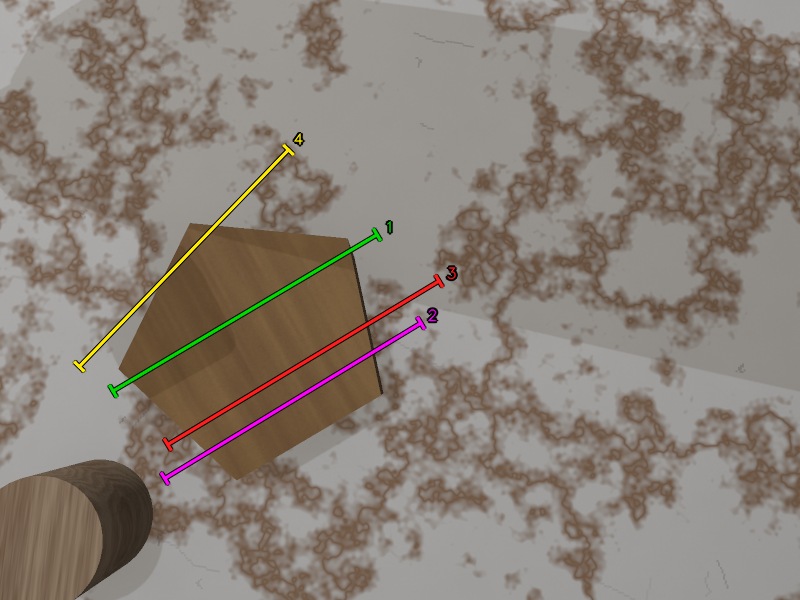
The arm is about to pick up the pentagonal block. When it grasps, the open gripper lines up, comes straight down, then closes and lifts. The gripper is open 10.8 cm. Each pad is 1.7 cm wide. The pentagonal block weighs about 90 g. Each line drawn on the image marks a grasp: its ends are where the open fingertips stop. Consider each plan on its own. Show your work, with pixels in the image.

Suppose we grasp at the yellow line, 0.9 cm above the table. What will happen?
Open fingertips: [79, 366] and [288, 149]
Way in: clear.
The fingers overlap it by 2.4 cm from their tips.
They meet a corner or a slope.
That's too steep for friction to hold.
Answer: It slips out as the fingers close.

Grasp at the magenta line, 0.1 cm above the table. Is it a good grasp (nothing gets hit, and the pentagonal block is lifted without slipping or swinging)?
Open fingertips: [164, 478] and [420, 323]
Way in: a finger hits the wooden cylinder at [96, 513].
Answer: No
